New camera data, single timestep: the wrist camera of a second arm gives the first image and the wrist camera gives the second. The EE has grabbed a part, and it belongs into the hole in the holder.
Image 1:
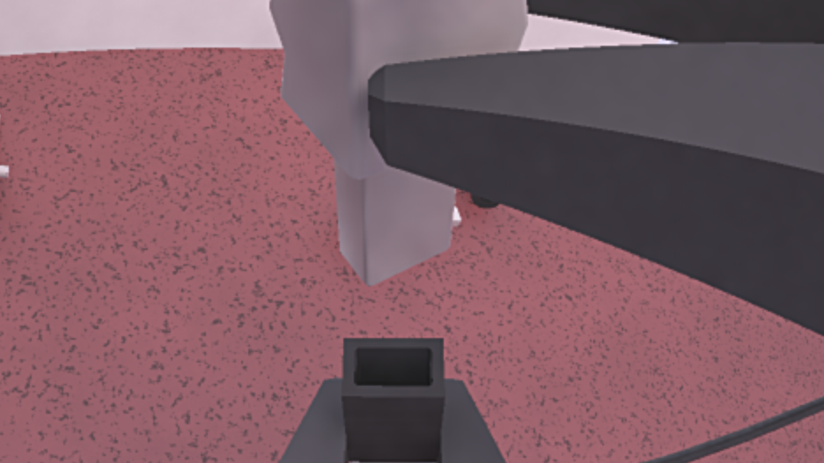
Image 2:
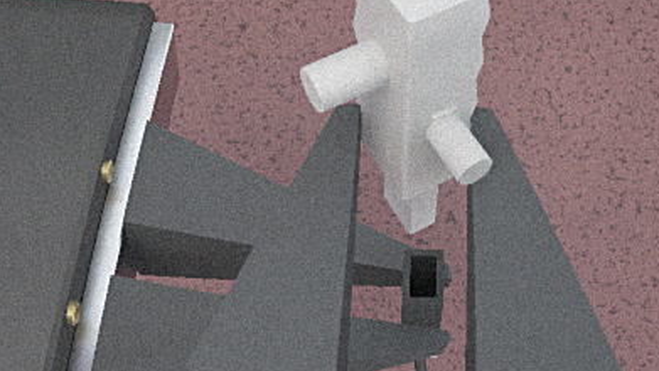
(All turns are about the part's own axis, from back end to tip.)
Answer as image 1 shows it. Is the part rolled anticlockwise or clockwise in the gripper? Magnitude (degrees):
32 degrees anticlockwise
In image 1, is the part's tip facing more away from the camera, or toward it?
away
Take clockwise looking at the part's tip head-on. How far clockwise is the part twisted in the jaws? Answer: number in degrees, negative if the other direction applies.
32
